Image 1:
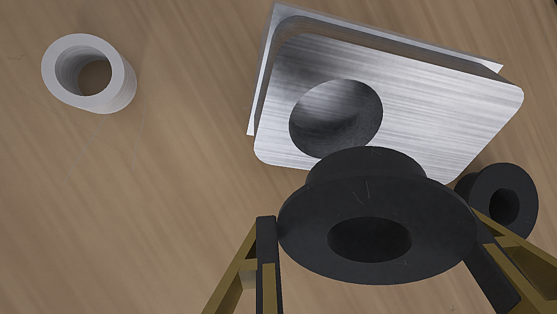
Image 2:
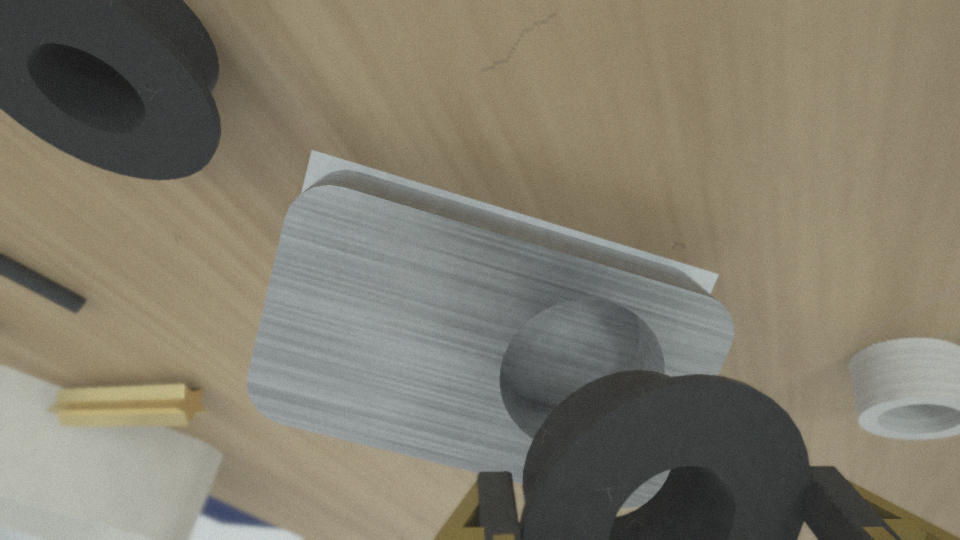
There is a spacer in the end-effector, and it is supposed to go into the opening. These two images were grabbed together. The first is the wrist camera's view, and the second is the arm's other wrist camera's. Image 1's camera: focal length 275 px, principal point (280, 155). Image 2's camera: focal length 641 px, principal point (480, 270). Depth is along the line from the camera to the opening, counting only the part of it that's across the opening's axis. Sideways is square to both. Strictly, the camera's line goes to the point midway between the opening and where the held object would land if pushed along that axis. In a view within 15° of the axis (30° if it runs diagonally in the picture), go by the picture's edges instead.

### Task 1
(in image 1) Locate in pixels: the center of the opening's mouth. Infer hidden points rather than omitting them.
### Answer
(335, 123)

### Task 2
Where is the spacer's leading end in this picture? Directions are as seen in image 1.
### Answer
(363, 191)

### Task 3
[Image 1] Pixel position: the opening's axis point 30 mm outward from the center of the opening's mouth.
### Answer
(356, 175)

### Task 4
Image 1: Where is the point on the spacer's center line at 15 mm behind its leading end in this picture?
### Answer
(367, 233)

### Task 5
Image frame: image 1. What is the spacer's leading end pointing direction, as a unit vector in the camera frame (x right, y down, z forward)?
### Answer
[0.15, -0.66, 0.74]

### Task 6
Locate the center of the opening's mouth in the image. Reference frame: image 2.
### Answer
(582, 377)

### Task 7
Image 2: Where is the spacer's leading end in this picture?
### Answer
(619, 464)

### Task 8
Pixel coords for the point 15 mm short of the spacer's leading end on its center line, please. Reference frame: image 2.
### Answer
(665, 518)

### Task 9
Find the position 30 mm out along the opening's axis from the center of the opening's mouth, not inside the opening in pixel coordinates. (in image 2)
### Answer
(614, 450)

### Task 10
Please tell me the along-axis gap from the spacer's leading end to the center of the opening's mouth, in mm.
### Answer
36 mm

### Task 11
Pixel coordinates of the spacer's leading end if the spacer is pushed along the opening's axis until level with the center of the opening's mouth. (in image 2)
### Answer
(580, 373)

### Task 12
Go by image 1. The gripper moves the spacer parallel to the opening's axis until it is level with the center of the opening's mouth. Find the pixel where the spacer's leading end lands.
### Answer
(336, 125)

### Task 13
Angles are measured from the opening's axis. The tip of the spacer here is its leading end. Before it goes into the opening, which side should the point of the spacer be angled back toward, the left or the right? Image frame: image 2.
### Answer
It should be angled back toward the right.

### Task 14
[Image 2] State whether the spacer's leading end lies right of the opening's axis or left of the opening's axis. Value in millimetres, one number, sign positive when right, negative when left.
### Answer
0

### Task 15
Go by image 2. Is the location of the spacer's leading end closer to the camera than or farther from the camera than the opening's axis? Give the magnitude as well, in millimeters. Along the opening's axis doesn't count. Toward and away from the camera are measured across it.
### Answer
closer, 1 mm

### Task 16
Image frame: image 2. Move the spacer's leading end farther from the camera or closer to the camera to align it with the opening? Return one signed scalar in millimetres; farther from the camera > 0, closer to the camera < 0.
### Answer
1
